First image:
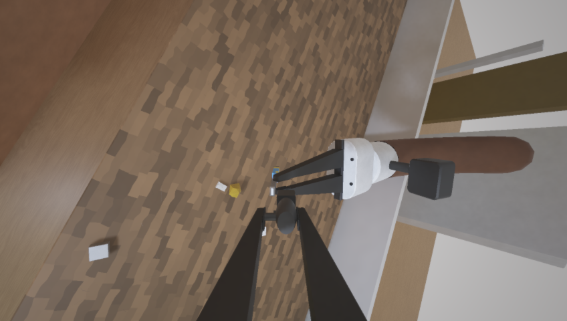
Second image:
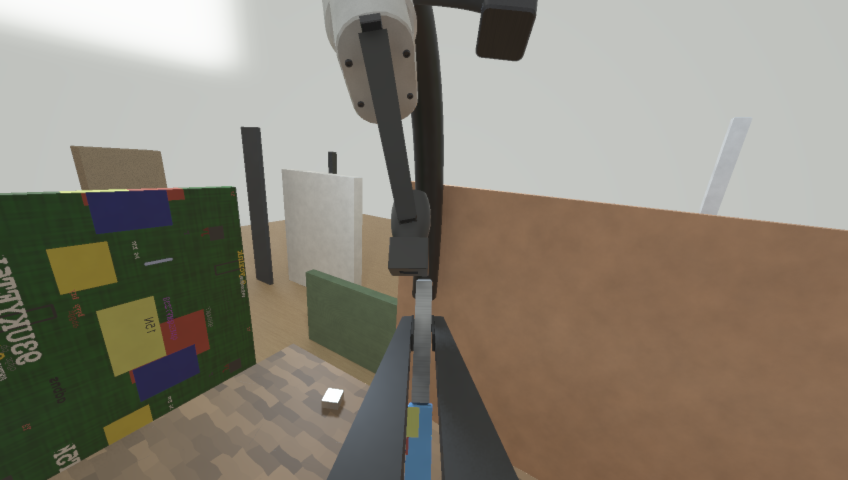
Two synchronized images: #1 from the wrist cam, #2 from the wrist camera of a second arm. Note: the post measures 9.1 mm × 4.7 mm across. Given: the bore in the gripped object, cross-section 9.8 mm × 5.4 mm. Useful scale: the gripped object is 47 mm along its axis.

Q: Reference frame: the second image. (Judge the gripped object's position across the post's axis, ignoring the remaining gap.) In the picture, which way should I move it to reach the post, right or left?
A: right

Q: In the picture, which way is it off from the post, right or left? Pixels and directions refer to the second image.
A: left

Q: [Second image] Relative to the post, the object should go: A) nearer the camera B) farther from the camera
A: B

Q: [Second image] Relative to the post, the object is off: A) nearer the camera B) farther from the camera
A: A
